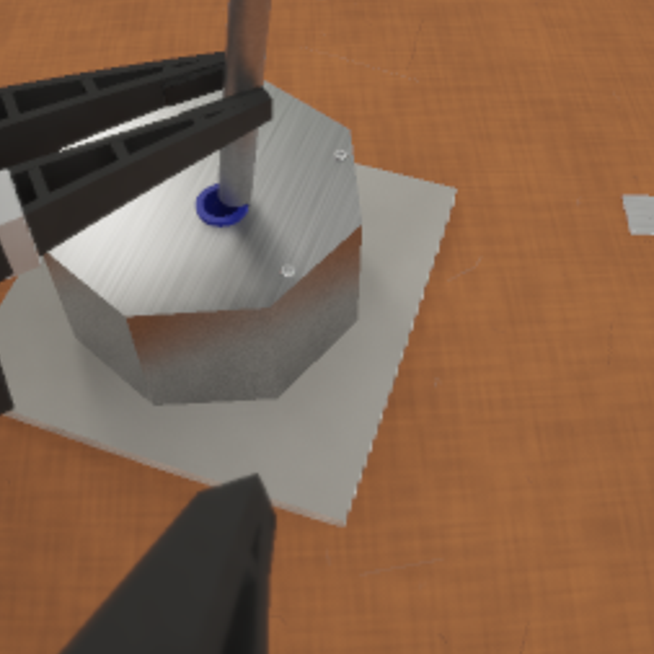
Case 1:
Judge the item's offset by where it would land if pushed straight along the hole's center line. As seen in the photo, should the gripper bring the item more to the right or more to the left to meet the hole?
It should bring it more to the left.

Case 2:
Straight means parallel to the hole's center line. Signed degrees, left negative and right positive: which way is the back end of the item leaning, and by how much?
+6°

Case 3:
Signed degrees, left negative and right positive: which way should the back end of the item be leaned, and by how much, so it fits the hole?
-6°

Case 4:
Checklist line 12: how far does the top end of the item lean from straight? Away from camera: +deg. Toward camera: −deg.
-4°

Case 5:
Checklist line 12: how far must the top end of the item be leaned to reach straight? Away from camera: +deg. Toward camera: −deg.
4°

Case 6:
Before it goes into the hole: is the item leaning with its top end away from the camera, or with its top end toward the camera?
toward
